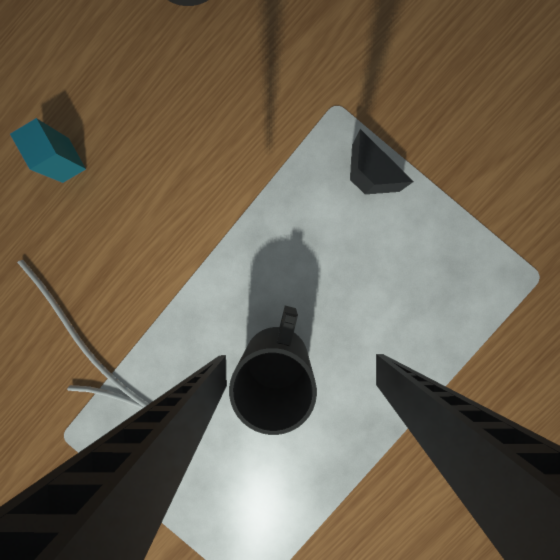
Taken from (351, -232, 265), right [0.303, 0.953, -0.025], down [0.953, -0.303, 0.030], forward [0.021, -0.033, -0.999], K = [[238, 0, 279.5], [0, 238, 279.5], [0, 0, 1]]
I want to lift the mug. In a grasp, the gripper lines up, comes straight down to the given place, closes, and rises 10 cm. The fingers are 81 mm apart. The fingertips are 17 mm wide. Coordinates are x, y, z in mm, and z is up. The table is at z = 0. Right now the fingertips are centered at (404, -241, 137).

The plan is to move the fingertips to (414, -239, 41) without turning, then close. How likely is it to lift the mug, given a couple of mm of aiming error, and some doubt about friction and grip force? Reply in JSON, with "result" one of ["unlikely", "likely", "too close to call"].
{"result": "unlikely"}

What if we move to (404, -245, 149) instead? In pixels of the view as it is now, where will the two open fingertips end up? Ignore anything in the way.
(213, 382) and (377, 381)

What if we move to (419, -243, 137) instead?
(230, 398) and (379, 397)

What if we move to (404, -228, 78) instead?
(260, 335) and (363, 334)

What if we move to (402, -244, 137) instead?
(219, 369) and (368, 368)

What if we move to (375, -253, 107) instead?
(206, 317) and (327, 315)

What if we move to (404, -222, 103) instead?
(265, 342) and (383, 340)

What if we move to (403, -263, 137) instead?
(187, 381) and (335, 380)

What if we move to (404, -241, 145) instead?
(222, 377) and (382, 376)
